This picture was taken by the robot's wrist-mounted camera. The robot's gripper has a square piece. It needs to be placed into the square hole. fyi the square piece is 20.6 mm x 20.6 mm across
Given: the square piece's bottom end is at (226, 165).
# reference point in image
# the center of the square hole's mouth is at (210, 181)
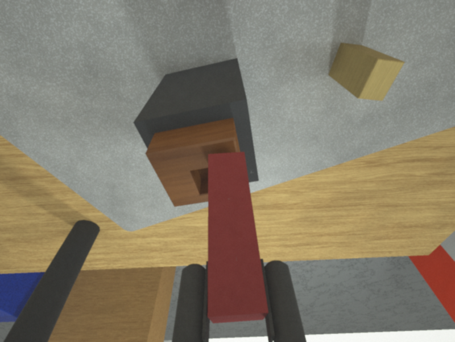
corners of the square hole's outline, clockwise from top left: (189, 171), (223, 165), (230, 190), (199, 195)
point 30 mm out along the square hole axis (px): (208, 216)
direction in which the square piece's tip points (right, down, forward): [-0.06, -0.76, 0.64]
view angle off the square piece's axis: 48°
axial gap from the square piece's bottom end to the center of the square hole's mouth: 5.5 mm
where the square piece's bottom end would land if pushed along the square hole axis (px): (226, 159)
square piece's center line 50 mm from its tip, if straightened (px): (229, 237)
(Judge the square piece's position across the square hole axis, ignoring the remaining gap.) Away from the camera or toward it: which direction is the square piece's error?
Toward the camera.
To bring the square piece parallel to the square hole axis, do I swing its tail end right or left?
left
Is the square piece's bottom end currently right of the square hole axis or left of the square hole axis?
right
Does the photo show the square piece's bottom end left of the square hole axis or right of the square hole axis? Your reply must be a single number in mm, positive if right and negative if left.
10.1
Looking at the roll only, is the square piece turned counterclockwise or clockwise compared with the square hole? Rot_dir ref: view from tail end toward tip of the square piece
clockwise
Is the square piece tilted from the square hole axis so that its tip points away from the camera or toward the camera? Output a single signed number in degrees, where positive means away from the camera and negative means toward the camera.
-10
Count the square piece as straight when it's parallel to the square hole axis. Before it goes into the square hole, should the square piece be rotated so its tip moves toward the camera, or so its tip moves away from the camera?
It should be rotated so its tip moves away from the camera.
